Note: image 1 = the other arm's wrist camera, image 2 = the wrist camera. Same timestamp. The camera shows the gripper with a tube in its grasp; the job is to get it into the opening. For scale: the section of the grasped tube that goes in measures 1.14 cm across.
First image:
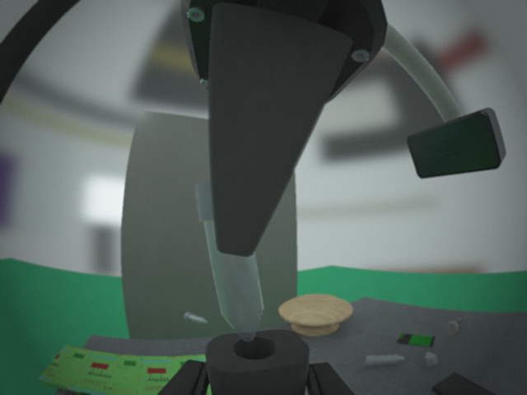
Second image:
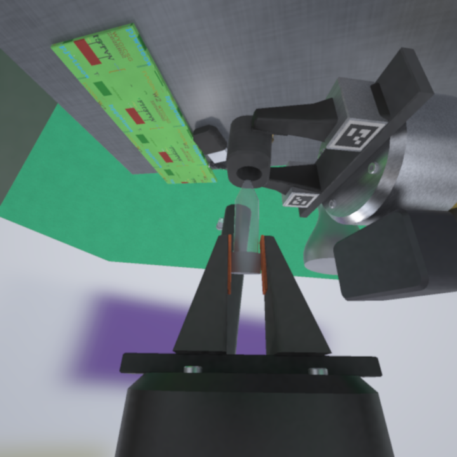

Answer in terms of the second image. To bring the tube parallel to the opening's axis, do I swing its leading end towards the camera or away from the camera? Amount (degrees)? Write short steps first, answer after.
Leading end at (247, 181)
30 mm back along its center line: (246, 241)
If it were straight, that would be at (242, 238)
The difference has a component of 3.3 px away from the camera
At about 0.74 px/mm, that's 3.3 / 0.74 = 4.5 mm
Its rear end leans asin(4.5 / 30) = 9° that way, so its leading end points towards the camera
=> 9° away
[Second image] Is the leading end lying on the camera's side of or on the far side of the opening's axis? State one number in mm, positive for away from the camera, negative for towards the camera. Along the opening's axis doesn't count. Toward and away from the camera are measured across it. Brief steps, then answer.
The second image: leading end at (247, 181), opening at (249, 174)
The first image: leading end at (248, 338), opening at (254, 347)
Let g be the gap along the axis, d the offset away from the second image's camera, and s the offset to the right in the second image
s ≈ -0.5 mm
In the second image it looks 3.4 mm out along the axis: 0.82 g + 0.57 d = 3.4
In the first image it looks -1.6 mm across the axis (right is positive): -0.99 d + 0.13 s = -1.6
Solving: g = 3.1 mm, d = 1.6 mm
=> 1.6
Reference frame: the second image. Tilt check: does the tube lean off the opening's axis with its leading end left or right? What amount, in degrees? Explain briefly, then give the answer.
Leading end at (247, 181)
30 mm back along its center line: (246, 241)
If it were straight, that would be at (242, 238)
The difference has a component of 3.9 px right
At about 2.21 px/mm, that's 3.9 / 2.21 = 1.8 mm
Its rear end leans asin(1.8 / 30) = 3° that way, so its leading end points left
=> 3° left
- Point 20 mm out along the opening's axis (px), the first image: (253, 286)
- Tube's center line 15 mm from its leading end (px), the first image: (239, 294)
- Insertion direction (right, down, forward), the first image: [0.01, 0.99, -0.13]
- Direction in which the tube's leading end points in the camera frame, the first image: [0.14, 0.99, -0.05]
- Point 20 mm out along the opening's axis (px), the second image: (245, 210)
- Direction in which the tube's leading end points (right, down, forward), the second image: [0.04, -0.97, 0.24]
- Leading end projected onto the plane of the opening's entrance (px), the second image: (248, 175)
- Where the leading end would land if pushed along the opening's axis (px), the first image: (249, 347)
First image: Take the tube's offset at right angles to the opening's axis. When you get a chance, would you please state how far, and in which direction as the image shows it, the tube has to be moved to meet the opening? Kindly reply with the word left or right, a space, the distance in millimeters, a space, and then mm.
right 1.6 mm
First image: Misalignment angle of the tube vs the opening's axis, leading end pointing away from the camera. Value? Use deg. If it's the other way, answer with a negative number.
4
